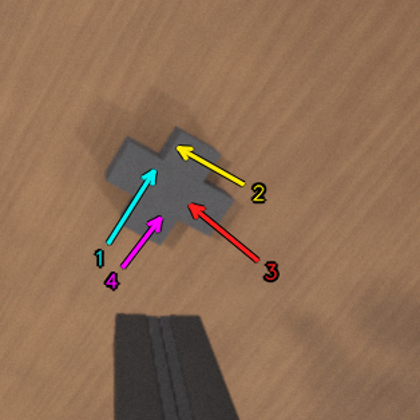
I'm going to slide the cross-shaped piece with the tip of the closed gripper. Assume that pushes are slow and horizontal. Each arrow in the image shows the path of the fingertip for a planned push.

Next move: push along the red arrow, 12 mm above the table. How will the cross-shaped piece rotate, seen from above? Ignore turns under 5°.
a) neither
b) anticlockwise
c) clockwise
a

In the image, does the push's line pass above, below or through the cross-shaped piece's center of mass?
Through it

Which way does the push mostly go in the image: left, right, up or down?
left

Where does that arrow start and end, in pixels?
From (256, 259) to (191, 206)
